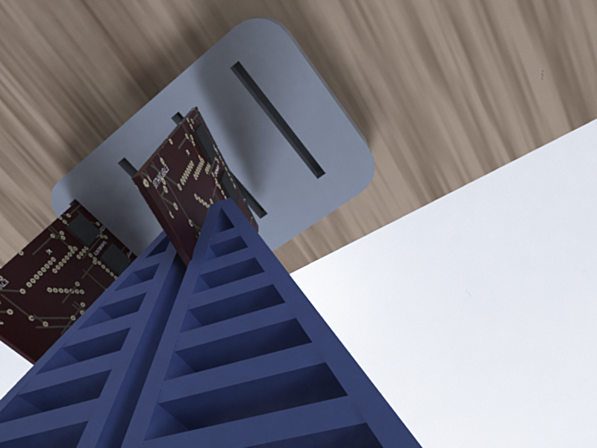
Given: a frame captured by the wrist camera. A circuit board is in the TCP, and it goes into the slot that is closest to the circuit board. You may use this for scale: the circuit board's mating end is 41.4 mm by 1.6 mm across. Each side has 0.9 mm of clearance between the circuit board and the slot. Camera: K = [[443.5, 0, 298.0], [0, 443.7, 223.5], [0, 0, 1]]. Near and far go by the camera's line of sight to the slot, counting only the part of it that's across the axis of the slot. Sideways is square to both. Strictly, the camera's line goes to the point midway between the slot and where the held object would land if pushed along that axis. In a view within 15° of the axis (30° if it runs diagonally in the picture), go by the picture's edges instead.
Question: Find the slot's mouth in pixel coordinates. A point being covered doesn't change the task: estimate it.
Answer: [221, 168]
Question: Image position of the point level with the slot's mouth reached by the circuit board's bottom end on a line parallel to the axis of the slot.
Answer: [231, 162]
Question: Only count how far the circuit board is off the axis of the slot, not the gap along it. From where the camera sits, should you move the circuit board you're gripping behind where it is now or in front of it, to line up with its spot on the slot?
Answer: Behind
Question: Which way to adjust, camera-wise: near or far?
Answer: Far.
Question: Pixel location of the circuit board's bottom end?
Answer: [227, 170]
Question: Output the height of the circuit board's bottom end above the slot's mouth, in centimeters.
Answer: 0.78
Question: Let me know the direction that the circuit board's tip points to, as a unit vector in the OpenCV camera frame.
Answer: [-0.06, -0.42, 0.91]
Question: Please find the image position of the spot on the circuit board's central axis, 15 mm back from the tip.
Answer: [222, 187]
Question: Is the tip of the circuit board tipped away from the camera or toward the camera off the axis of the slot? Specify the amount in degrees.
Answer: 4° away
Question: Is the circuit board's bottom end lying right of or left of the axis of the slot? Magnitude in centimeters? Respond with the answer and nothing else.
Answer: 0.19 cm right
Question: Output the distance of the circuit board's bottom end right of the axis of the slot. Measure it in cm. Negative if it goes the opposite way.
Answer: +0.19
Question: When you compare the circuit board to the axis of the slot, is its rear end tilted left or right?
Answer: Right
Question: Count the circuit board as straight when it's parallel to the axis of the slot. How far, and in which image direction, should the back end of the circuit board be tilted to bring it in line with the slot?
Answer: 3° to the left
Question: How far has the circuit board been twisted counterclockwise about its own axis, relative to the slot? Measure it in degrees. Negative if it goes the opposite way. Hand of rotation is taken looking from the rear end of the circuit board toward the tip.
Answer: -14
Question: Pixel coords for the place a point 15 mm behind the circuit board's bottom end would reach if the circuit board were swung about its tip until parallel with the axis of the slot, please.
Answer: [218, 189]
